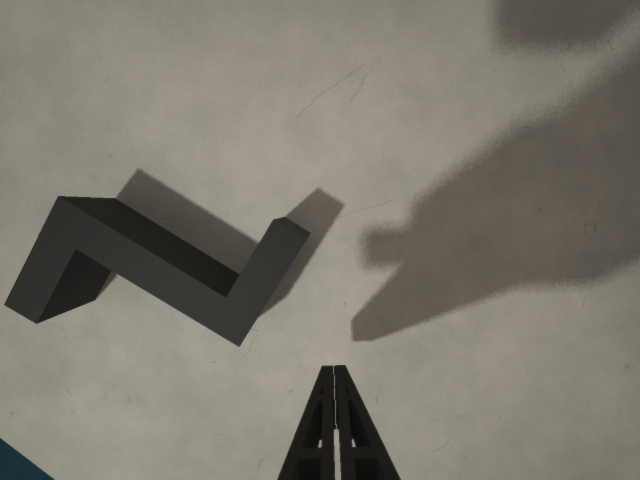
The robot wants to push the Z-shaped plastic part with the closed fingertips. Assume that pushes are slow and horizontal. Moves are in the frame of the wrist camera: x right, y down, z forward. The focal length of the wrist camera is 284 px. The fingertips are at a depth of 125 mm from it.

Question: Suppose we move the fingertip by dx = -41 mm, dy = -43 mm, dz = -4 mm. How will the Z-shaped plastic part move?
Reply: It slides, and turns counterclockwise by about 10° (seen from above).

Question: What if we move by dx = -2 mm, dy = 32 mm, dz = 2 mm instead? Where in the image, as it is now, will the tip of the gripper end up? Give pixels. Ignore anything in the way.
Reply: (330, 446)
